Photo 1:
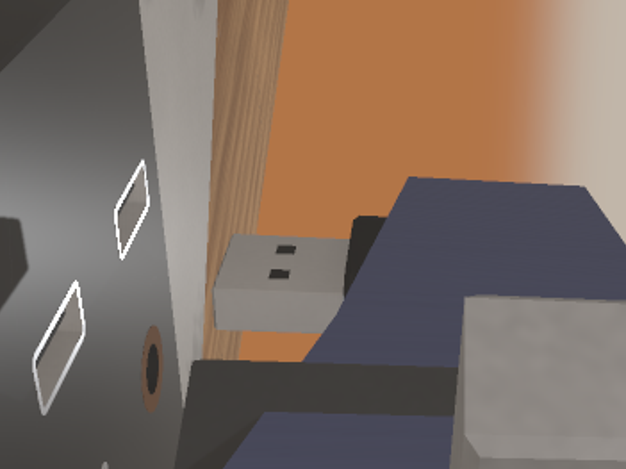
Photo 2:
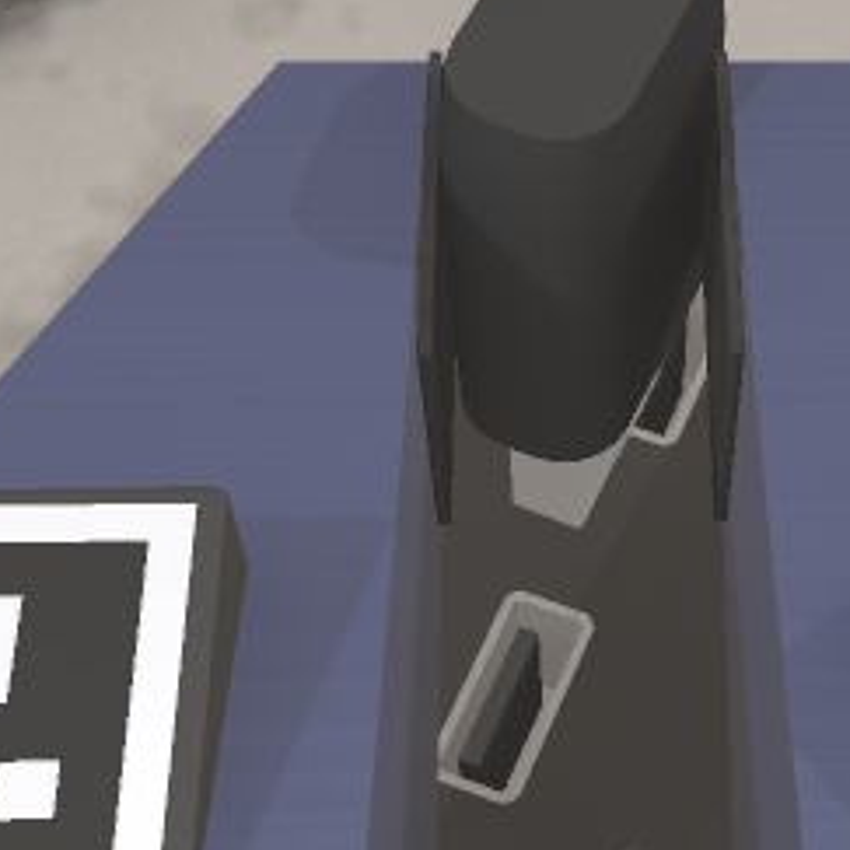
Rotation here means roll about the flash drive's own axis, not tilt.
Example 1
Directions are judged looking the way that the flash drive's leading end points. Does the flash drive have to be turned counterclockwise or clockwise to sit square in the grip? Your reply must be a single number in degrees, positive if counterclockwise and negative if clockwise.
+25
